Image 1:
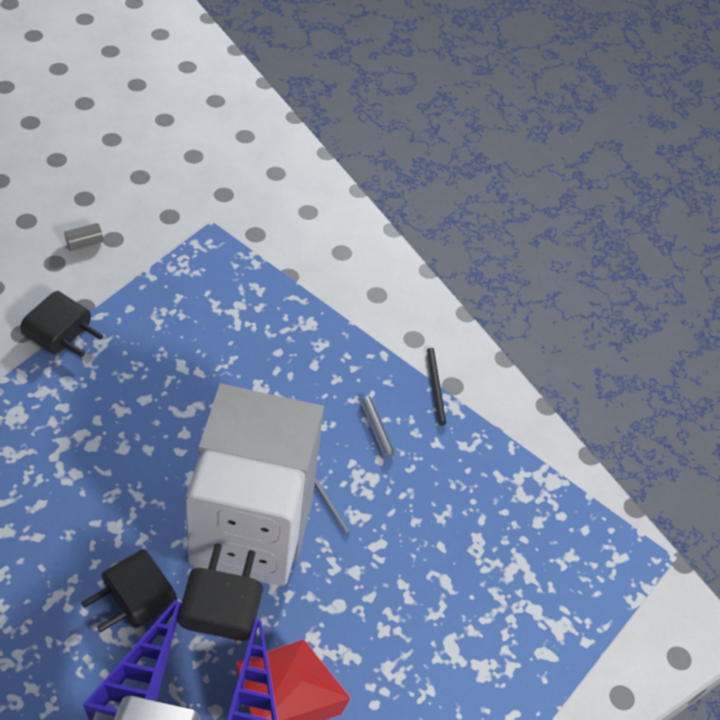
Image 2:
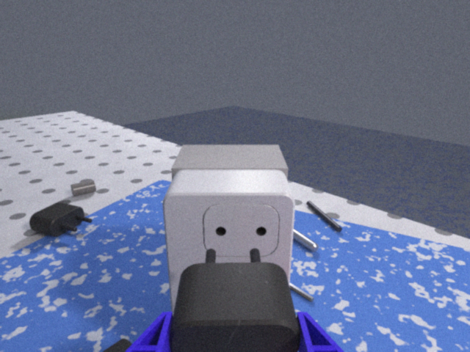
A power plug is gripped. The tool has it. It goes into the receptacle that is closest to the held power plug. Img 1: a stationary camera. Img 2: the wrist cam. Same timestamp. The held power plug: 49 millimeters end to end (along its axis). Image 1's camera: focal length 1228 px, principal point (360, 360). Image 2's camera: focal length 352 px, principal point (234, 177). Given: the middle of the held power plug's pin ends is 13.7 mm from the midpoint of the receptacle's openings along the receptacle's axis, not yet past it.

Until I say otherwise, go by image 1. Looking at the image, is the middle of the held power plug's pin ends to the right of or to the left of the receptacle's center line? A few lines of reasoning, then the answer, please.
Tip at (235, 548), receptacle at (248, 526)
Gap along the axis ≈ 13.7 mm
Pushed straight in, it lands at (241, 526)
Its miss has a component of 6.3 px to the left
Scale that way ≈ 1.79 px/mm
Offset = 6.3 / 1.79 = 3.5 mm
=> left
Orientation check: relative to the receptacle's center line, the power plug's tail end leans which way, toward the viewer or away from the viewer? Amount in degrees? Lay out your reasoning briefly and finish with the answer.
If it were straight, the power plug would be seen about 63° from end-on
It's seen about 66° from end-on
Its tail end leans 66 - 63 = 3° away from the viewer, so its tip points toward the viewer
=> away, 3 degrees
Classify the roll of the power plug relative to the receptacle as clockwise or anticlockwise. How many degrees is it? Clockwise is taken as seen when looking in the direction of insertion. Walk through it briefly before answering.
Across its tip, its midline runs from (214, 543) to (255, 552)
Matched to the receptacle, that would run from (214, 543) to (255, 552)
So it's rolled about 0°
=> 0 degrees
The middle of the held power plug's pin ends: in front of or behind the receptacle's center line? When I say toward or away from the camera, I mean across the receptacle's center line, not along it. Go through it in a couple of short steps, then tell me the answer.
Image 1: tip at (235, 548), receptacle at (248, 526)
Image 2: tip at (232, 251), receptacle at (241, 231)
Let g be the gap along the axis, d the offset away from image 1's camera, and s the offset to the right in image 1
s ≈ -3.5 mm
In image 1 it looks 13.4 mm out along the axis: 0.89 g + 0.47 d = 13.4
In image 2 it looks 8.8 mm out along the axis: 0.5 g + 0.85 d + 0.13 s = 8.8
Solving: g = 13.5 mm, d = 2.9 mm
=> behind
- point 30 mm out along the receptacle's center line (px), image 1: (234, 573)
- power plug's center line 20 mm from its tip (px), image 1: (226, 580)
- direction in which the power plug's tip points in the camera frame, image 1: [0.18, -0.81, 0.55]
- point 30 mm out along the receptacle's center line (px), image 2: (242, 270)
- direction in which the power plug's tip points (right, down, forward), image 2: [-0.02, -0.41, 0.91]
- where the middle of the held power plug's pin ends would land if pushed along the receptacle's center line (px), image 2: (232, 235)
